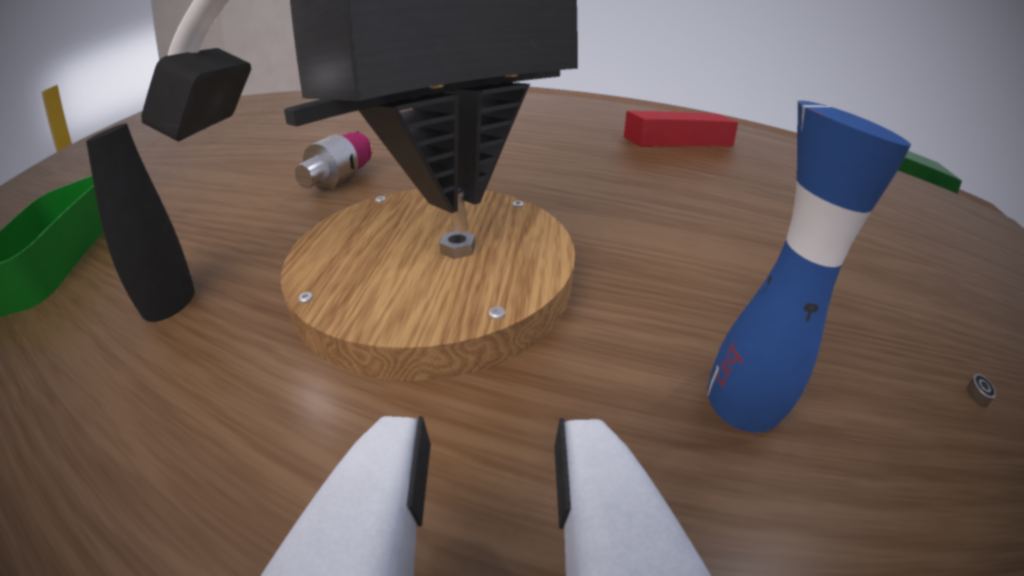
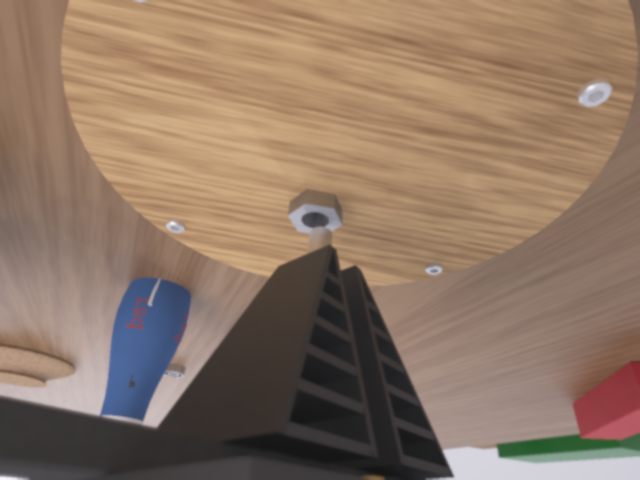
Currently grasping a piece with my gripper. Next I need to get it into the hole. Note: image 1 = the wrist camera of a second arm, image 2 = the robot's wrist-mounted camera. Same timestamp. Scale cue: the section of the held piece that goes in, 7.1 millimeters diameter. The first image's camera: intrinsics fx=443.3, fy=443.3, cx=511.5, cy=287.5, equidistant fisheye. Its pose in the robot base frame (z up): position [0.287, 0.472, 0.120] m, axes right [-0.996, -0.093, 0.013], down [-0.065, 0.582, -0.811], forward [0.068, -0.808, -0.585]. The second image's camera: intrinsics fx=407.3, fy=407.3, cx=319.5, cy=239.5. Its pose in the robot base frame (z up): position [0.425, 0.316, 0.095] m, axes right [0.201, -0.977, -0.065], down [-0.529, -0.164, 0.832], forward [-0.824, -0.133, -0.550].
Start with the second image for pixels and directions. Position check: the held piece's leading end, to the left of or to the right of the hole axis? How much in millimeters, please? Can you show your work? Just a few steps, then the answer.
Tip at (321, 234), hole at (315, 220)
Gap along the axis ≈ 3.8 mm
Pushed straight in, it lands at (321, 224)
Its miss has a component of 6.9 px to the right
Scale that way ≈ 3.29 px/mm
Offset = 6.9 / 3.29 = 2.1 mm
Final answer: right, 2.1 mm

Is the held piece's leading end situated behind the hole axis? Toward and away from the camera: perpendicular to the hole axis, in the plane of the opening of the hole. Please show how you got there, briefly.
The second image: tip at (321, 234), hole at (315, 220)
The first image: tip at (460, 229), hole at (457, 238)
Let g be the gap along the axis, d the offset away from the second image's camera, and s the offset to the right in the second image
s ≈ 2.1 mm
In the second image it looks 4.0 mm out along the axis: 0.81 g + 0.59 d - 0.01 s = 4.0
In the first image it looks 1.8 mm across the axis (right is positive): 1.0 d + 0.08 s = 1.8
Solving: g = 3.8 mm, d = 1.6 mm
Final answer: yes
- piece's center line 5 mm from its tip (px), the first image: (459, 219)
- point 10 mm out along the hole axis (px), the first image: (456, 219)
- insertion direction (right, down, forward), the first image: [-0.01, 0.81, 0.59]
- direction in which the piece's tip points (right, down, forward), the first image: [0.09, 0.80, 0.59]
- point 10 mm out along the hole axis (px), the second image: (312, 248)
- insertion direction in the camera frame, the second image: [0.06, -0.83, 0.55]
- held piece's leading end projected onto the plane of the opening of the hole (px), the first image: (461, 236)
